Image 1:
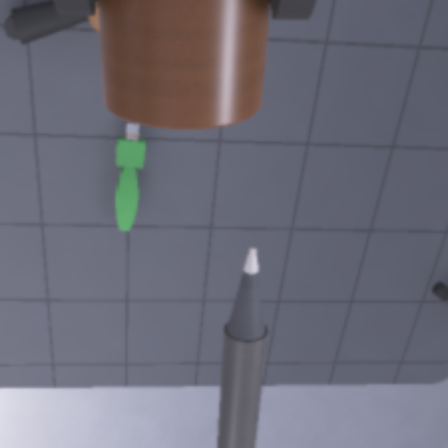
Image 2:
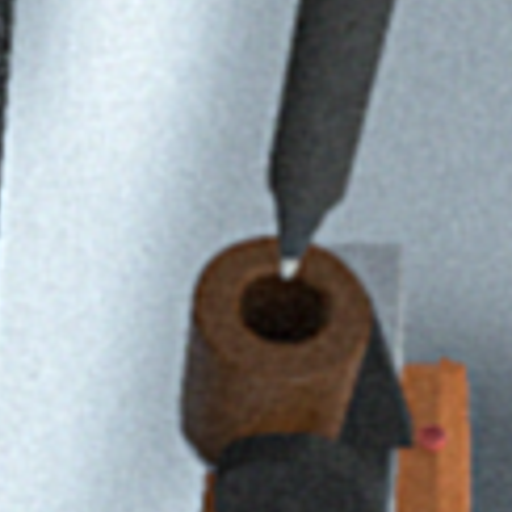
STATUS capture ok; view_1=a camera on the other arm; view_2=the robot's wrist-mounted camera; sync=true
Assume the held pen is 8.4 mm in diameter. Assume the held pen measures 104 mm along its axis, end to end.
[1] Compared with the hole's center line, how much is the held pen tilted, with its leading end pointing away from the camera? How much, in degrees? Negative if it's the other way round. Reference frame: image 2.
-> 0
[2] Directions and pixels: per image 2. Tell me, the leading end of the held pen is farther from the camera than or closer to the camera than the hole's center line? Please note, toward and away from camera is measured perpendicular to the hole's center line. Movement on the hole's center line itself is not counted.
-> Closer
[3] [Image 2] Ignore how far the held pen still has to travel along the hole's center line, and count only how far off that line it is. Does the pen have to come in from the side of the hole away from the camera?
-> No
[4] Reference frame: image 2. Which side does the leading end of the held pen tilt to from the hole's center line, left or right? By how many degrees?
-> 0°
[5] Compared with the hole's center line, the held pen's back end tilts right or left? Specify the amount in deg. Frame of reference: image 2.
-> 0°
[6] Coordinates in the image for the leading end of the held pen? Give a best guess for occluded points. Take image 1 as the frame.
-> (252, 248)
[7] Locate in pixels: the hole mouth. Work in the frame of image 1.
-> (182, 103)
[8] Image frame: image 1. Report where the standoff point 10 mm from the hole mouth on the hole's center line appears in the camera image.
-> (181, 172)
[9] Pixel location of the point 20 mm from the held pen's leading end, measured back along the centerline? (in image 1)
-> (244, 346)
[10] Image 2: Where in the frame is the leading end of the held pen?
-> (286, 274)
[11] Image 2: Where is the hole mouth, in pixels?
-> (283, 304)
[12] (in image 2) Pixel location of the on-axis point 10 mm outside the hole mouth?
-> (293, 258)
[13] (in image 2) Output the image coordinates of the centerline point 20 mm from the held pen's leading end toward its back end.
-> (312, 157)
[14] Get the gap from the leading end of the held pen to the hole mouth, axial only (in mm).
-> 23.3
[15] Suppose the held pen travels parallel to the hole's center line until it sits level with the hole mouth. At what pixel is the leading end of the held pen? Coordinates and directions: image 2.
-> (263, 384)
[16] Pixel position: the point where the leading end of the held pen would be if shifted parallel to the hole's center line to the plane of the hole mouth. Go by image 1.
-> (266, 101)
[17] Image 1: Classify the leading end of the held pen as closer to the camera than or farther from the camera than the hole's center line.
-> Farther
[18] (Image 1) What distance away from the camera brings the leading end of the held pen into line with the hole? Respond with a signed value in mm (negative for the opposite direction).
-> -2.3
